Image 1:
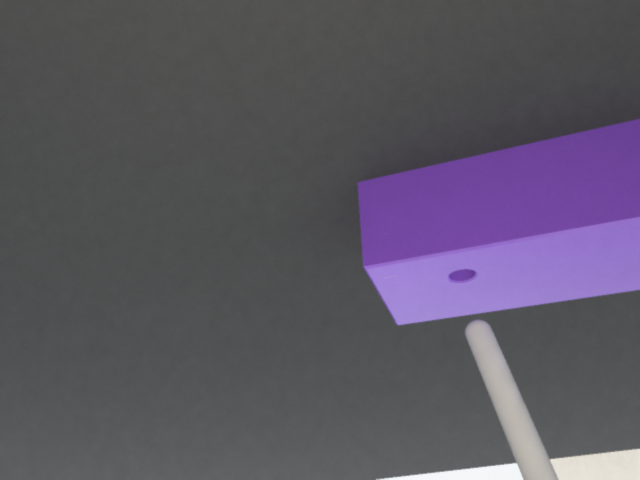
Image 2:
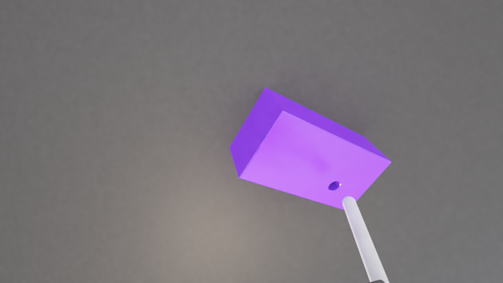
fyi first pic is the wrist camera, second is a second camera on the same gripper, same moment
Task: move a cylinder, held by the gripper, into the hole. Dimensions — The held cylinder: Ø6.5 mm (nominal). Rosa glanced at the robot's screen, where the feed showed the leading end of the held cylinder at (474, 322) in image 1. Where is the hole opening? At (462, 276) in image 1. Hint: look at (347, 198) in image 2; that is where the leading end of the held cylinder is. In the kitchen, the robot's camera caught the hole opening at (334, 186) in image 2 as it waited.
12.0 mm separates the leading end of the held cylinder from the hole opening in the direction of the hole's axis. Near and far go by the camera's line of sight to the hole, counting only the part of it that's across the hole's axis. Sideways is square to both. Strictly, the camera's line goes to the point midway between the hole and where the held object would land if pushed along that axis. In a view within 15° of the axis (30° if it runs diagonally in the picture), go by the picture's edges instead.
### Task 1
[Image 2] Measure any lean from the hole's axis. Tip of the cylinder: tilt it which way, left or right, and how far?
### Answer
11.9° to the left

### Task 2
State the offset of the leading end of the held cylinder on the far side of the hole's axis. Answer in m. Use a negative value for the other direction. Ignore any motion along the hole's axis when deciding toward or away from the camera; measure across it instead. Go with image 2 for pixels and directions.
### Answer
-0.002

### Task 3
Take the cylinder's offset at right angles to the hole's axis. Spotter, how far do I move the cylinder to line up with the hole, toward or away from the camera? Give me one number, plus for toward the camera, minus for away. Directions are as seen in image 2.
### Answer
-2 mm
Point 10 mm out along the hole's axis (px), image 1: (468, 311)
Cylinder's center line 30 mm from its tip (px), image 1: (523, 437)
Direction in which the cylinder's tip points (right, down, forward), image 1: [-0.15, -0.72, 0.68]
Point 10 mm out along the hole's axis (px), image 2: (343, 199)
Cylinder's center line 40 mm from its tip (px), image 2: (375, 272)
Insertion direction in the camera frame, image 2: [-0.24, -0.53, 0.81]
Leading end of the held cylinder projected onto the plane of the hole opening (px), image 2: (336, 182)
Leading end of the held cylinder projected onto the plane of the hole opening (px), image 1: (466, 279)

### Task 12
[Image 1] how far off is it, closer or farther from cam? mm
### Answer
farther, 2 mm

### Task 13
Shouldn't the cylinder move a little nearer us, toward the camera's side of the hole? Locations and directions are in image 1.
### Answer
Yes
